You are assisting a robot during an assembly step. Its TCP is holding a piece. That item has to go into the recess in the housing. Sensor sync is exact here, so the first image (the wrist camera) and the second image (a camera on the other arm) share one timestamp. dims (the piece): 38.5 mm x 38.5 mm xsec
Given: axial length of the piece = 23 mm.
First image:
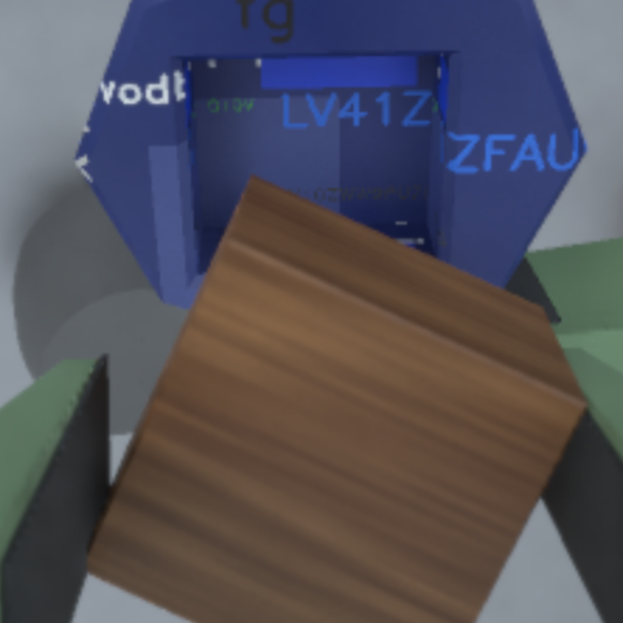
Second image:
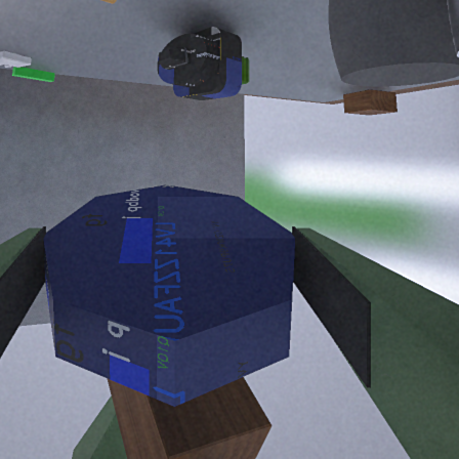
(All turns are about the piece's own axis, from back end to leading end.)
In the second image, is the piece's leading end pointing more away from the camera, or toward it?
Toward
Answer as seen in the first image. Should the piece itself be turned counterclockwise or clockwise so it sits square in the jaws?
Counterclockwise
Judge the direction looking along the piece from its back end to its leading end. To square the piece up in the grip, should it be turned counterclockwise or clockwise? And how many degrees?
Counterclockwise, 25.4 degrees
